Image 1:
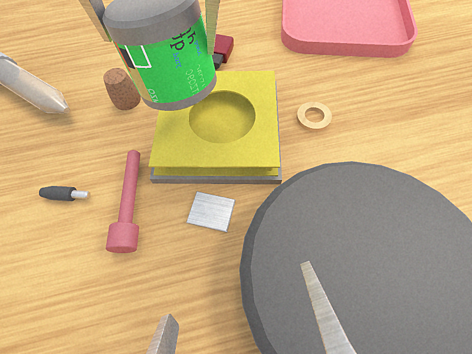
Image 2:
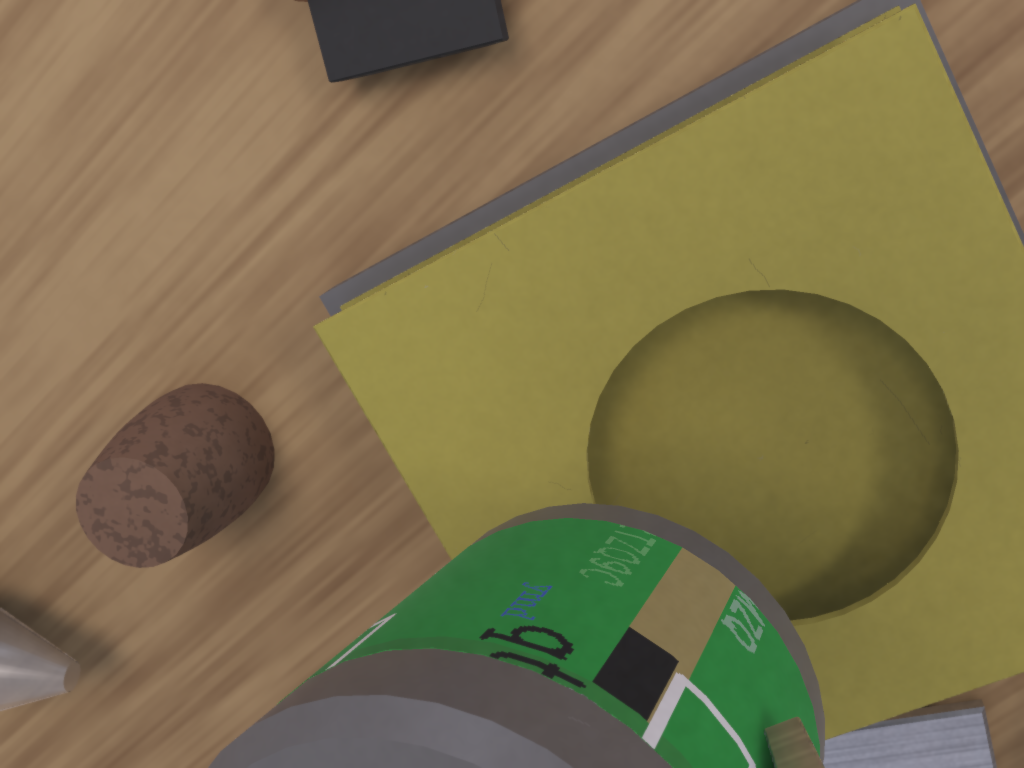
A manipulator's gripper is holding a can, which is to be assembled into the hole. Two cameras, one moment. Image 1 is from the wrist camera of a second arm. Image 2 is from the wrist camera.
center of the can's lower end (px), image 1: (180, 88)
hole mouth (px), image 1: (221, 115)
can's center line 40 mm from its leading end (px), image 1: (153, 16)
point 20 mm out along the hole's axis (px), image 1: (219, 94)
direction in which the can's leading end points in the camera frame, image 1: [0.16, 0.61, 0.77]
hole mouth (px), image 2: (766, 466)
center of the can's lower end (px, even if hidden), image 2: (612, 697)
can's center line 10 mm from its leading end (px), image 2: (584, 743)
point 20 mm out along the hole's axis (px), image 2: (775, 534)
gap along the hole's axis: 31.0 mm
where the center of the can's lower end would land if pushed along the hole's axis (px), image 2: (632, 564)
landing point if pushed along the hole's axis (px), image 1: (189, 121)

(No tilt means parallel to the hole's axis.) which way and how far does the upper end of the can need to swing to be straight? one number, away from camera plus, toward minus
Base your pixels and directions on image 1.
-12°

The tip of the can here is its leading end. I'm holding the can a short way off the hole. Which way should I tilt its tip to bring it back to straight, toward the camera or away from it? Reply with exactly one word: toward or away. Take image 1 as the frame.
away

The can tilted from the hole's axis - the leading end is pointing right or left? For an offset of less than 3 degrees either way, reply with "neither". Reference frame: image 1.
right

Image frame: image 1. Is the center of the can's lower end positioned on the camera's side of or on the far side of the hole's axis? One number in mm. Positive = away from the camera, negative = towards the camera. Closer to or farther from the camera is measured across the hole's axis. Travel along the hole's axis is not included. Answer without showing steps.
-0.3

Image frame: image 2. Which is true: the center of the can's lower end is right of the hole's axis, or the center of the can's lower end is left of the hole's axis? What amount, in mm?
left, 17.0 mm

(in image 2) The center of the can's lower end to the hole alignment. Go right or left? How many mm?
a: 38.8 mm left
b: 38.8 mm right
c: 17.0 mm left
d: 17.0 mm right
d
